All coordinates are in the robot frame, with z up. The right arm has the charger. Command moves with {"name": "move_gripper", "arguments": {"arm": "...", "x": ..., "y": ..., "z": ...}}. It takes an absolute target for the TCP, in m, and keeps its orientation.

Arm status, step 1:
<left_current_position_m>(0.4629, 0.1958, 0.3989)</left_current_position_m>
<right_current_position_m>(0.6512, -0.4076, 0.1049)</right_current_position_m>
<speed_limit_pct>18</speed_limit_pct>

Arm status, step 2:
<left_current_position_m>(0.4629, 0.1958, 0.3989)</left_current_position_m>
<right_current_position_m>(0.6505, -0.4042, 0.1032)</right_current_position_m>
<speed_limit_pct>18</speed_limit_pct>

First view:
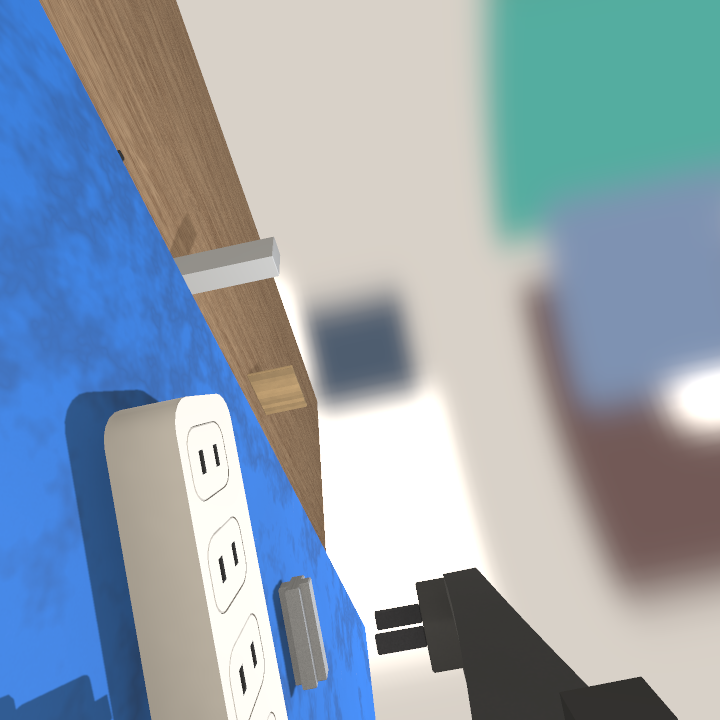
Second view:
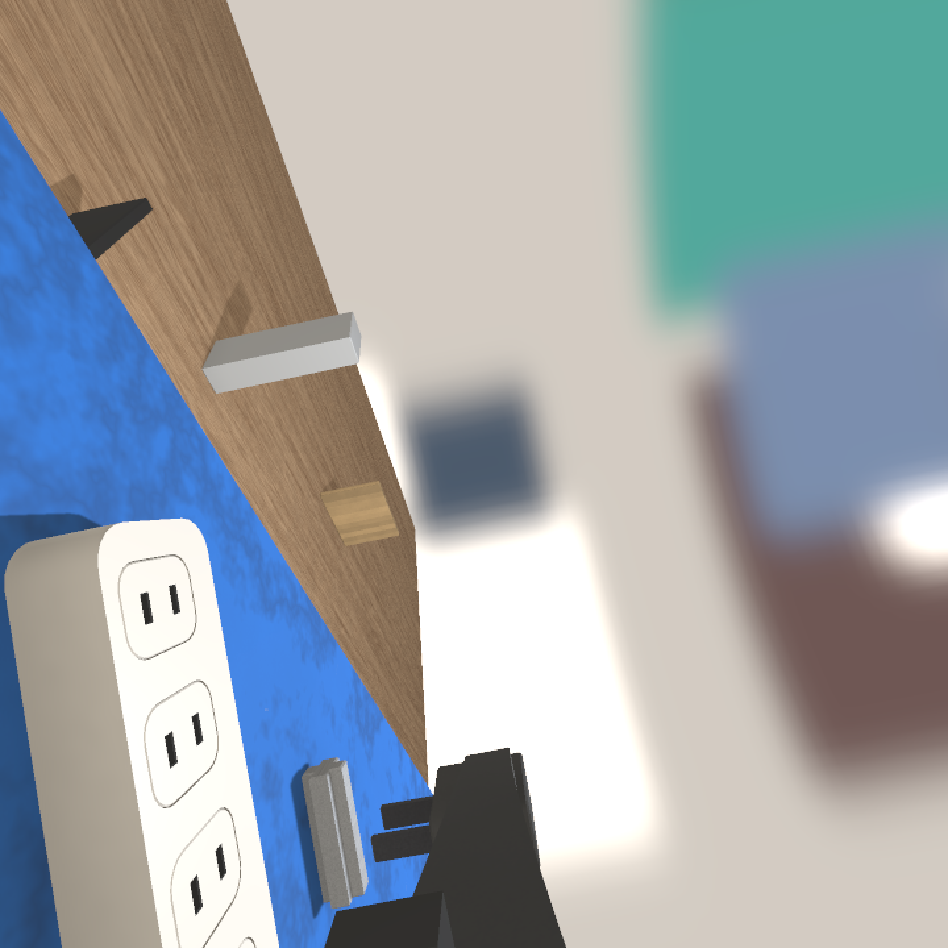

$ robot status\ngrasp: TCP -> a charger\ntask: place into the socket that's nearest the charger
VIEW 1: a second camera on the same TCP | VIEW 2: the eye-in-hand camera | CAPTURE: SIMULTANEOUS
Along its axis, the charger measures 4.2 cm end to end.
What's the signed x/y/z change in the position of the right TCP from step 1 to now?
(-0.0007, 0.0034, -0.0017)
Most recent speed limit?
18%
